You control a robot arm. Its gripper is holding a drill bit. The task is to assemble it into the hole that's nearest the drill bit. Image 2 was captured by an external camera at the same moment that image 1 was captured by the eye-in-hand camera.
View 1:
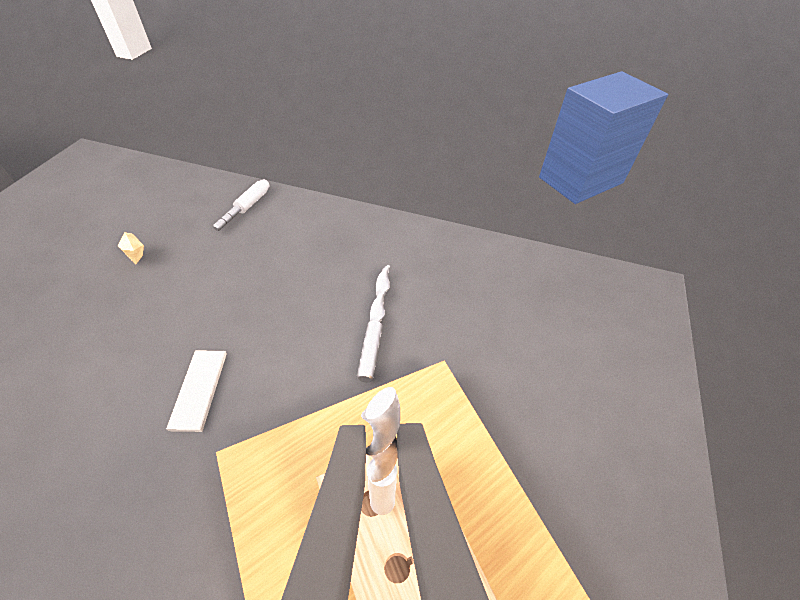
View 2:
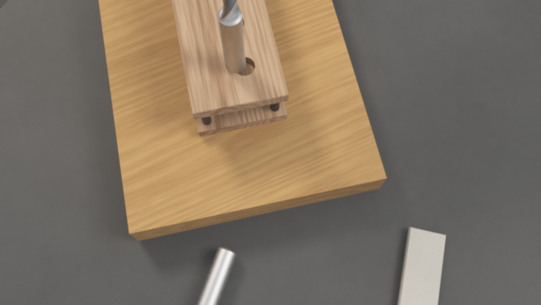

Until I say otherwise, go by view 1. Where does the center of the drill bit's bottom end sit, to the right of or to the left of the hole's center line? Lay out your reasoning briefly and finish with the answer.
Lower end at [382, 502], hole at [371, 503]
Gap along the axis ≈ 0.2 mm
Pushed straight in, it lands at [382, 502]
Its miss has a component of 10.7 px to the right
Scale that way ≈ 2.37 px/mm
Offset = 10.7 / 2.37 = 4.5 mm
Final answer: Right
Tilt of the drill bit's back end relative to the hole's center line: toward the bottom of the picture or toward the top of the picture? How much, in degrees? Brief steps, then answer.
Lower end at [382, 502]
50 mm back along its center line: [381, 462]
If it were straight, that would be at [381, 461]
The difference has a component of 1.2 px toward the bottom of the picture
At about 3.05 px/mm, that's 1.2 / 3.05 = 0.4 mm
Its back end leans asin(0.4 / 50) = 0° that way
Final answer: 0°
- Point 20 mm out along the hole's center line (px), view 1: [370, 489]
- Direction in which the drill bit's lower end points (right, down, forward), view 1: [-0.03, 0.63, 0.78]
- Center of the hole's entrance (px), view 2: [244, 66]
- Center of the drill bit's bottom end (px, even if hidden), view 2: [235, 64]
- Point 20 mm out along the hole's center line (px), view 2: [242, 45]
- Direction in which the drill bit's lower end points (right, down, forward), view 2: [-0.01, 0.35, 0.94]
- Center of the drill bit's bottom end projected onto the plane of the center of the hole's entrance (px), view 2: [235, 65]
